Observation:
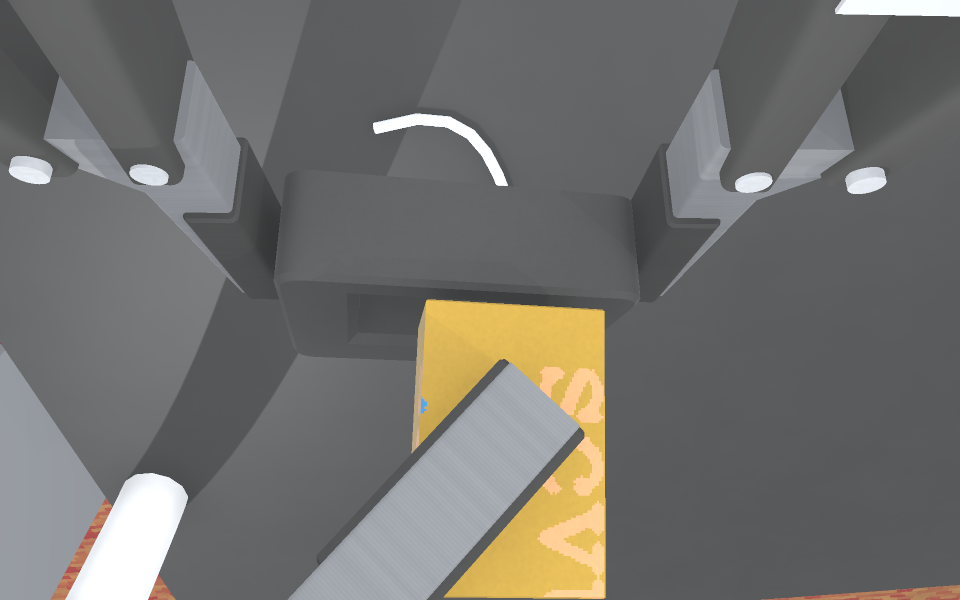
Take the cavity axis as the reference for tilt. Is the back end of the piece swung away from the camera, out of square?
Yes
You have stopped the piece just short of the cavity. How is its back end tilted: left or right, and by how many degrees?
Left, 2°
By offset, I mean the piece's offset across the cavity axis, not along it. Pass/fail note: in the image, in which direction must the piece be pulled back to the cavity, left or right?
Left
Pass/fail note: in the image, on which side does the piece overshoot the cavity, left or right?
Right
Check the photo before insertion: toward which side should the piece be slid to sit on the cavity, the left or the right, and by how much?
The left, 12.9 mm
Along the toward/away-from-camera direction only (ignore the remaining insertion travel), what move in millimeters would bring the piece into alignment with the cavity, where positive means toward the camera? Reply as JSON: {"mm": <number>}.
{"mm": -15.8}
